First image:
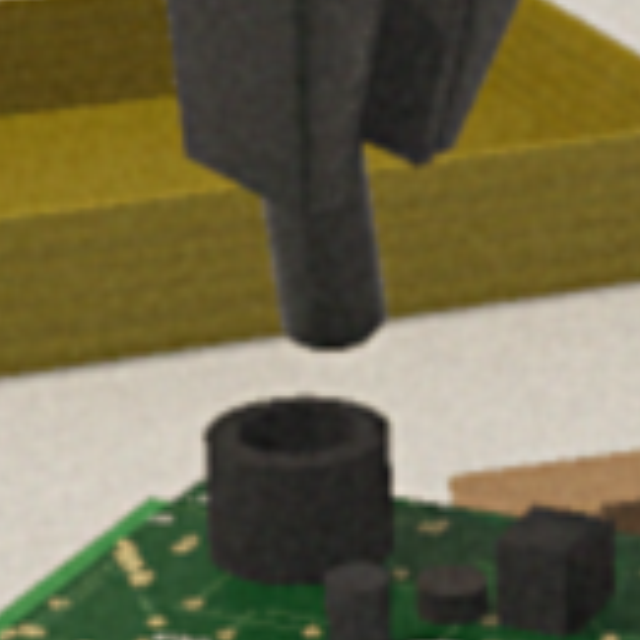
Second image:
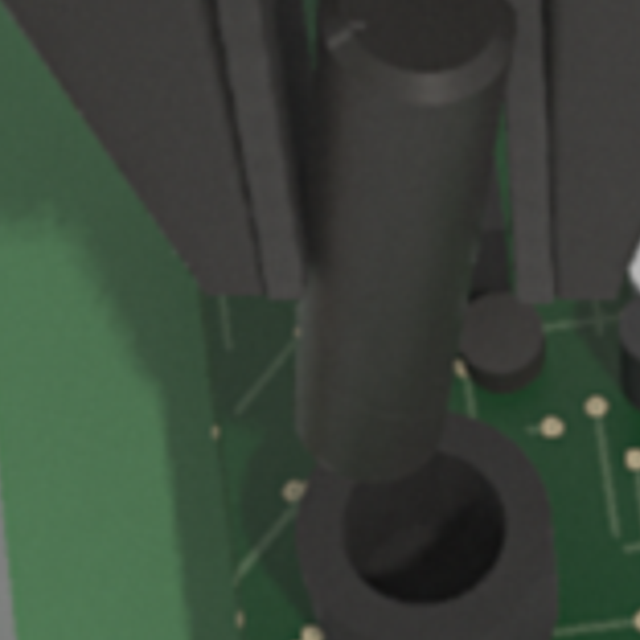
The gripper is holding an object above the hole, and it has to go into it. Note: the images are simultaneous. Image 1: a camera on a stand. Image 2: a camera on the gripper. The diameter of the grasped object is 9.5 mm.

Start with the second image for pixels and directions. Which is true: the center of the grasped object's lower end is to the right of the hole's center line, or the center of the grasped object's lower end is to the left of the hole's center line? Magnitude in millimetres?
Left, 2.1 mm
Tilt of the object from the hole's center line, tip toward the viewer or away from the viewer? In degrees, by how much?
Away, 2°
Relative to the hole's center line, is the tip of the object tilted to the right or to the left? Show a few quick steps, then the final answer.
Tip at (368, 419)
30 mm back along its center line: (404, 124)
If it were straight, that would be at (302, 118)
The difference has a component of 99.0 px to the right
At about 19.76 px/mm, that's 99.0 / 19.76 = 5.0 mm
Its back end leans asin(5.0 / 30) = 10° that way, so its tip points to the left
Final answer: Left
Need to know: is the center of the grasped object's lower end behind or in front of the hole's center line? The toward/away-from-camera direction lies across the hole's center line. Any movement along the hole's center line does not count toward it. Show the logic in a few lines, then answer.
The second image: tip at (368, 419), hole at (423, 527)
The first image: tip at (336, 331), hole at (297, 430)
Let g be the gap along the axis, d the offset away from the second image's camera, and s the offset to the right in the second image
s ≈ -2.1 mm
In the second image it looks 7.0 mm out along the axis: 0.45 g + 0.89 d + 0.01 s = 7.0
In the first image it looks 8.5 mm out along the axis: 0.93 g - 0.15 d - 0.35 s = 8.5
Solving: g = 8.9 mm, d = 3.4 mm
Final answer: Behind
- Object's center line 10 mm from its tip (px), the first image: (321, 231)
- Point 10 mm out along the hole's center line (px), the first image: (293, 325)
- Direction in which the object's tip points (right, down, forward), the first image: [0.11, 0.89, 0.45]
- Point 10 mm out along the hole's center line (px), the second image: (409, 452)
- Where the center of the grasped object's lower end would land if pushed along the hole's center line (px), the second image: (383, 488)
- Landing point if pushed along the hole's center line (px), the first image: (339, 426)
